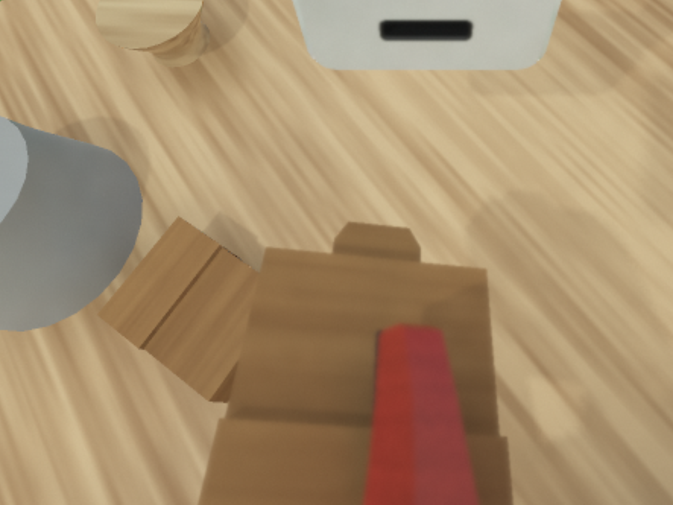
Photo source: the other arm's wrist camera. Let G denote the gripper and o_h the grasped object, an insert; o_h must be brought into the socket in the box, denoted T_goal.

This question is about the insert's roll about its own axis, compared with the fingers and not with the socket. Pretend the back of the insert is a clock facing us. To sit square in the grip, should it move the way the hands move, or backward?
It should move the way the hands move, 19°.
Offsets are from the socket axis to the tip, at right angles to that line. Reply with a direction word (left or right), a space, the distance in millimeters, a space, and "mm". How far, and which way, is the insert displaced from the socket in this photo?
left 7.3 mm
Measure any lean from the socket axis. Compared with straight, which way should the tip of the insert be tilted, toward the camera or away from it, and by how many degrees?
Toward the camera, 17°
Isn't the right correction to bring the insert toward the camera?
Yes
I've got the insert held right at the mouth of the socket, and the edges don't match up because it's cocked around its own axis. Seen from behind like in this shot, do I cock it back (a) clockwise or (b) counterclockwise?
b
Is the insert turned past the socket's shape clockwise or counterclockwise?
clockwise
